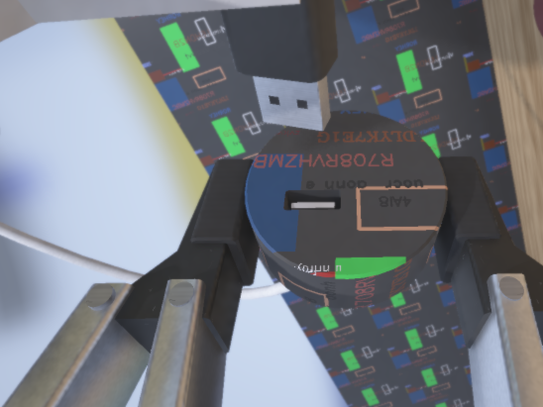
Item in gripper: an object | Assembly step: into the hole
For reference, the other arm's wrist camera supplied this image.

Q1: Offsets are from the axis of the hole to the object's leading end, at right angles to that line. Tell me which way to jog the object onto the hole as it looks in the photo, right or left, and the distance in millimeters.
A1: Right, 1.0 millimeters
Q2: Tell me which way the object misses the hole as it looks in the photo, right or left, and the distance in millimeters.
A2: Left, 1.0 millimeters
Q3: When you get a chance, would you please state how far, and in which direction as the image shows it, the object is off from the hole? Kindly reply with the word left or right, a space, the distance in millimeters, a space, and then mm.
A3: left 1.0 mm
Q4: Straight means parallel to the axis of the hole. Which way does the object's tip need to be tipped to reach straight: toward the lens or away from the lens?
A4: Away from the lens, by 8°.
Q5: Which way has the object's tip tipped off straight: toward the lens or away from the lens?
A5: Toward the lens, by 8°.
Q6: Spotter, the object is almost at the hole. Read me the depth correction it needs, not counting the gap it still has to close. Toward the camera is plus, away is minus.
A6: +3.6 mm
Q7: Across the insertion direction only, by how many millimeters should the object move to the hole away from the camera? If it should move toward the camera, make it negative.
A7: -3.6 mm
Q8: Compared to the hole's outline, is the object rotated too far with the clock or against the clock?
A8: with
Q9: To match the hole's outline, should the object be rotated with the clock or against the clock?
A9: against
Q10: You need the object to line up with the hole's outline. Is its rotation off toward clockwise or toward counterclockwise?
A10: It's off toward clockwise.
